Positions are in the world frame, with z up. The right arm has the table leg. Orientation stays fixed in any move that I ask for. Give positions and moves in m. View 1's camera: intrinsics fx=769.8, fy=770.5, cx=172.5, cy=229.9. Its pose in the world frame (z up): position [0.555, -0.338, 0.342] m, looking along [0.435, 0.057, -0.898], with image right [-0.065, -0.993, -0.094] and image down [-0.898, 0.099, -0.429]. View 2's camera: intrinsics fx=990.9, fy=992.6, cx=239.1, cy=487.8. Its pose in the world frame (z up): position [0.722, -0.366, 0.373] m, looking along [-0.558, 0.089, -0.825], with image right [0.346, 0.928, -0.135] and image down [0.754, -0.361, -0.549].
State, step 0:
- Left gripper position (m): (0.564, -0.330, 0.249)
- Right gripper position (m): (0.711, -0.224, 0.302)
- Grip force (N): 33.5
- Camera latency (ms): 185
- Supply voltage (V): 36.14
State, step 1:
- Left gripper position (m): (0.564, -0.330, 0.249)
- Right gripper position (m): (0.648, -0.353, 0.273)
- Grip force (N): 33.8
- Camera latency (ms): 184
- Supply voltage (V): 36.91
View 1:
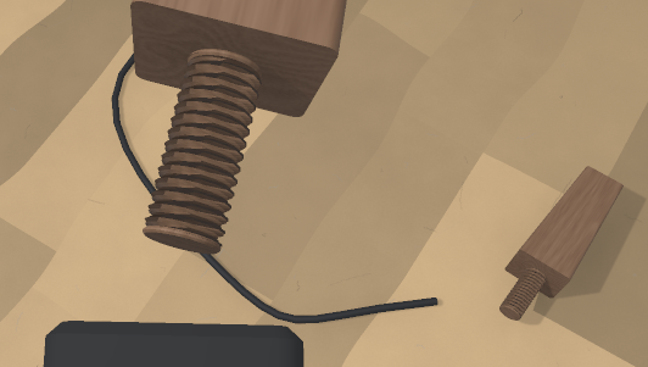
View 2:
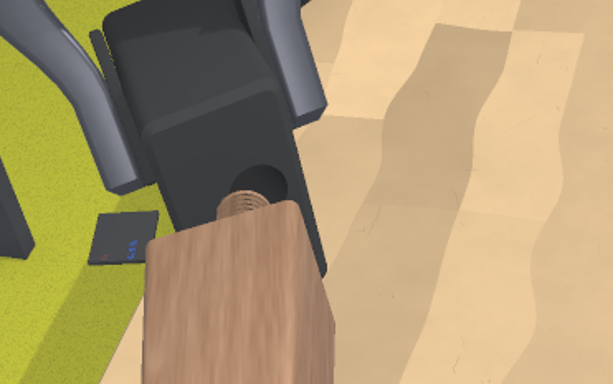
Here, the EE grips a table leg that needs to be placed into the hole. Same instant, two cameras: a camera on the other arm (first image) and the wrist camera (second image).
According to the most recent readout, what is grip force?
33.8 N
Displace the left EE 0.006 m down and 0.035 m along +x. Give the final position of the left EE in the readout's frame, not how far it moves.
(0.599, -0.330, 0.243)
